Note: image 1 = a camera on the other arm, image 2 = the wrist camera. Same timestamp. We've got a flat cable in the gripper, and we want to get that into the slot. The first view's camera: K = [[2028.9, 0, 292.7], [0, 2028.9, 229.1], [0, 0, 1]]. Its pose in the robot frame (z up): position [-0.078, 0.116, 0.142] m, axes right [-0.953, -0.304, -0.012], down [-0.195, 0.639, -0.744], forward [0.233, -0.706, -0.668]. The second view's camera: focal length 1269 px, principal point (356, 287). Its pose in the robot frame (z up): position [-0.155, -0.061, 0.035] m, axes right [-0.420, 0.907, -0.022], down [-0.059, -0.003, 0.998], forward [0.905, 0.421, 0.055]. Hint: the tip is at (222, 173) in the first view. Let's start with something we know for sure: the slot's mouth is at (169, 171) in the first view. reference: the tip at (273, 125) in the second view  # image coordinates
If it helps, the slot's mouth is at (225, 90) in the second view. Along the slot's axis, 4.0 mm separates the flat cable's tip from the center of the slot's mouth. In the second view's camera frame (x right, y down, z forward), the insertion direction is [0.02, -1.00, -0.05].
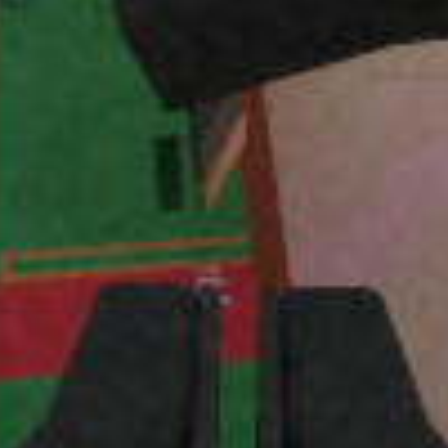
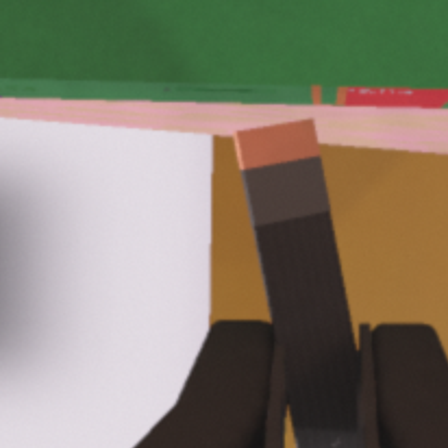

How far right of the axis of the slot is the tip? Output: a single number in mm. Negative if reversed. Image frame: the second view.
5.2
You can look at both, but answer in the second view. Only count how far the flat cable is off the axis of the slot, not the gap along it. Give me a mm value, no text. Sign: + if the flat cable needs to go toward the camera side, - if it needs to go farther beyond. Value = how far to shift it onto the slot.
-5.0
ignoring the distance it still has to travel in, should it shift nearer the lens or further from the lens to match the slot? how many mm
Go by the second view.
further from the lens, 5.0 mm
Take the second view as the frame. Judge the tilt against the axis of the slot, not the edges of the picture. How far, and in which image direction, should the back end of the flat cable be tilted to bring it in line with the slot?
12° to the left
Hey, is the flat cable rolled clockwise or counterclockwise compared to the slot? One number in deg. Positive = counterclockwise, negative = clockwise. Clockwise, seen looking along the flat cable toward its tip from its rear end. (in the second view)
-27
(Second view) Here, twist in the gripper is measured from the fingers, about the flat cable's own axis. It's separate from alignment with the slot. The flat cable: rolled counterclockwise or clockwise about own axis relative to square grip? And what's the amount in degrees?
Clockwise, 28 degrees
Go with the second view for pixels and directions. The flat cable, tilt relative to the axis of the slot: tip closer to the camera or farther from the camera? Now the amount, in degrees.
Closer, 1 degree
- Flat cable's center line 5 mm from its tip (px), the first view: (219, 138)
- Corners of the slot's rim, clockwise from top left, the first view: (154, 136), (178, 135), (184, 208), (160, 210)
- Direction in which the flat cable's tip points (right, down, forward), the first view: [0.03, 0.59, 0.81]
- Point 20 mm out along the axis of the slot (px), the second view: (222, 274)
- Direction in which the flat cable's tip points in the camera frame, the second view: [-0.19, -0.98, -0.10]
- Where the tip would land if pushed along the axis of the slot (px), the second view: (274, 87)
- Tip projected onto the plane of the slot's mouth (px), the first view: (224, 207)
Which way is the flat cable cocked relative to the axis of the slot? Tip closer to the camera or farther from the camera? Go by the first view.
Farther
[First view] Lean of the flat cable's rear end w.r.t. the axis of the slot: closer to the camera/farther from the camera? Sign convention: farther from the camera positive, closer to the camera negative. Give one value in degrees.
-12
